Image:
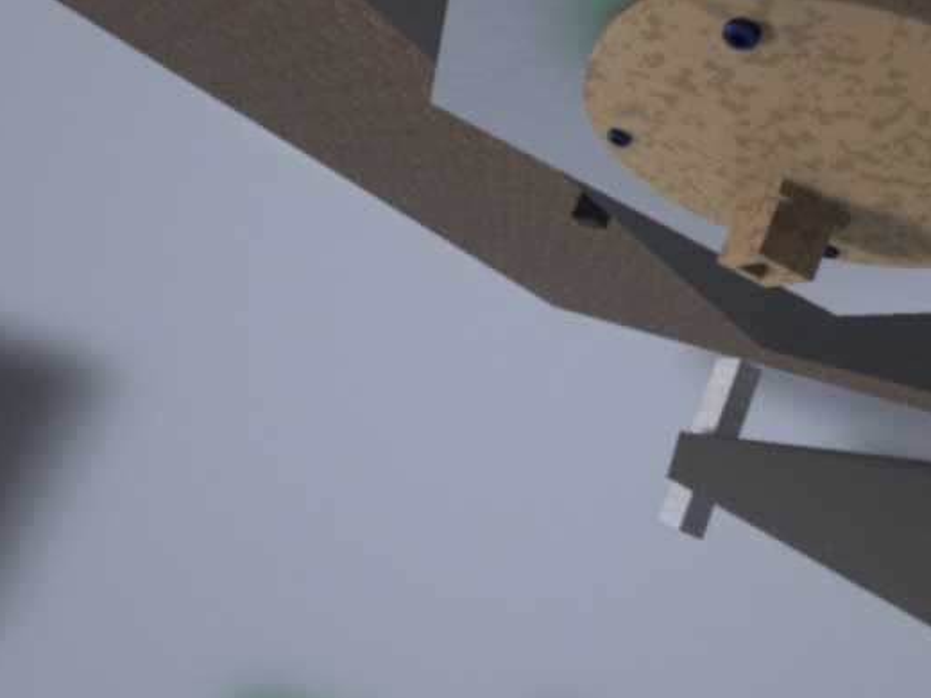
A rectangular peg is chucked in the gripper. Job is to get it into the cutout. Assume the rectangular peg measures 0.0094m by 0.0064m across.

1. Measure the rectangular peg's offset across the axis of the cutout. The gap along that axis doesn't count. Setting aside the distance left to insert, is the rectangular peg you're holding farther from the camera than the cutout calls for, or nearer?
Nearer
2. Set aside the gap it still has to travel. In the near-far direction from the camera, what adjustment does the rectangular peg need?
Move it farther from the camera.
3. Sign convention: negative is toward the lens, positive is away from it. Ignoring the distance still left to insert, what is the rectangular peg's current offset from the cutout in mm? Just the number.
-3.3
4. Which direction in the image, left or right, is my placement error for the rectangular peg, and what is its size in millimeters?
Right, 3.0 mm
